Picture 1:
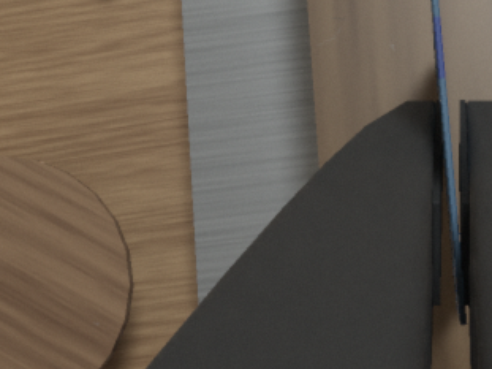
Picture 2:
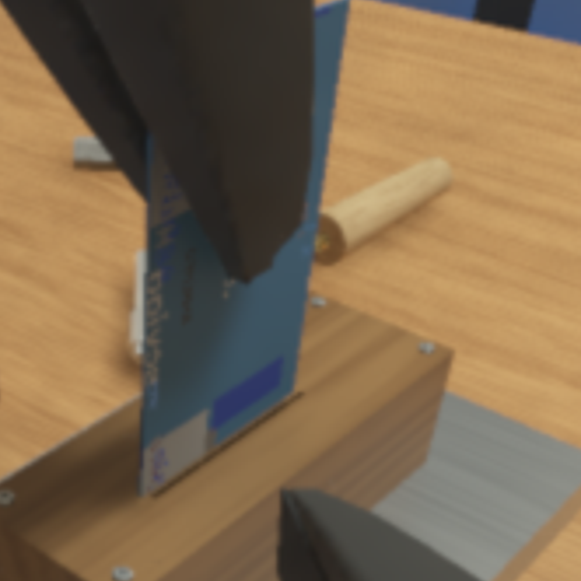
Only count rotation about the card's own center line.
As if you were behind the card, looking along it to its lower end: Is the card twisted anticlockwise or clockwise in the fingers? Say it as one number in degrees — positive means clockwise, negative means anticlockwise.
-5
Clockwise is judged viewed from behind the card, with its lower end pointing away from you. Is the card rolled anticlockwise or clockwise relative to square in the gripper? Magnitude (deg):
Anticlockwise, 5°
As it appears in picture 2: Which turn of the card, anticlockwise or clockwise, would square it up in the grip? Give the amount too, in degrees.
Clockwise, 5°
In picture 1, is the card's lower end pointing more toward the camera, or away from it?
Away
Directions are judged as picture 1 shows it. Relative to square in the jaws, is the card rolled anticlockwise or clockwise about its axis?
Anticlockwise
